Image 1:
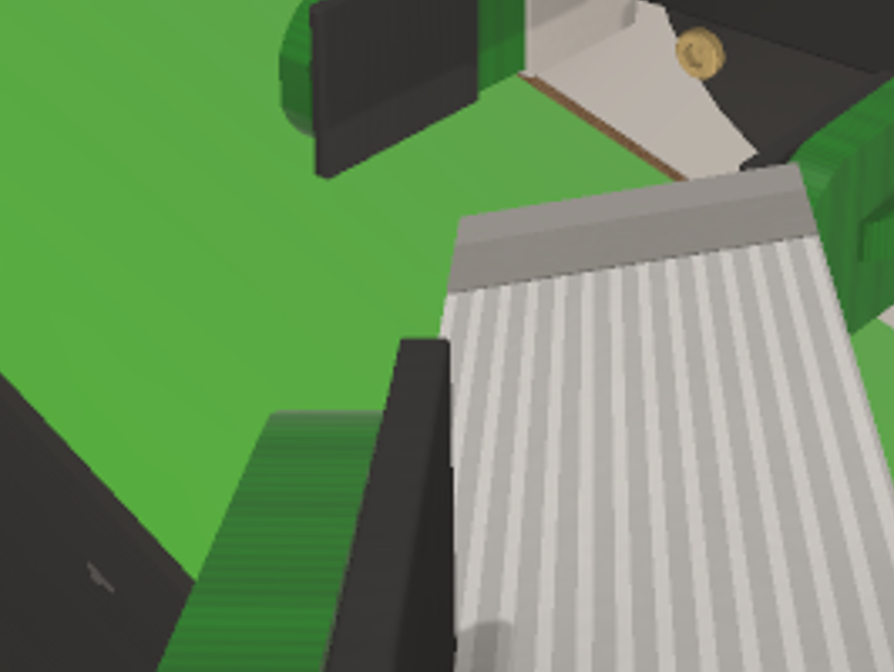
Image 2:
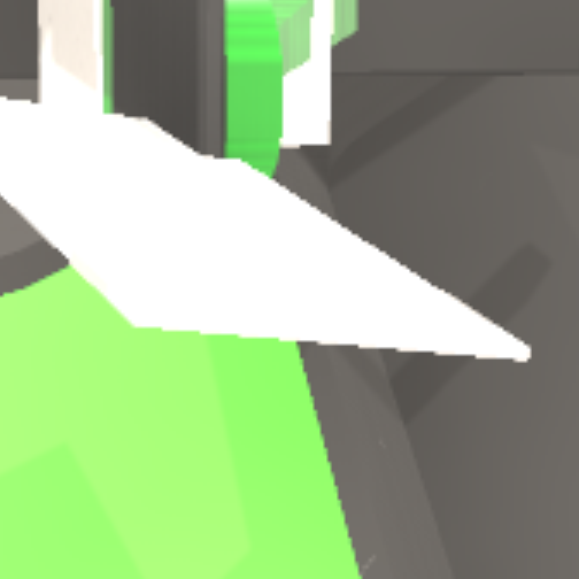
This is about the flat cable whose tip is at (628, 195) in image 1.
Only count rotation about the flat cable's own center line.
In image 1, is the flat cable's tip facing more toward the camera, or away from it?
Away

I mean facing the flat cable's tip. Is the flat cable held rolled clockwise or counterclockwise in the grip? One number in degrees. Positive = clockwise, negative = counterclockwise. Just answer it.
10
